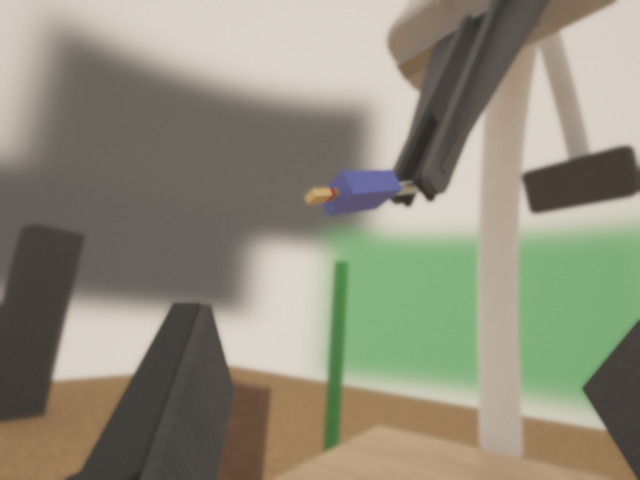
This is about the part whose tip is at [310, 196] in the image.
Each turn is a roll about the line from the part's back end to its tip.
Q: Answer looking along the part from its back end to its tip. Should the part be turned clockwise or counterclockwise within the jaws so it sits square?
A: counterclockwise
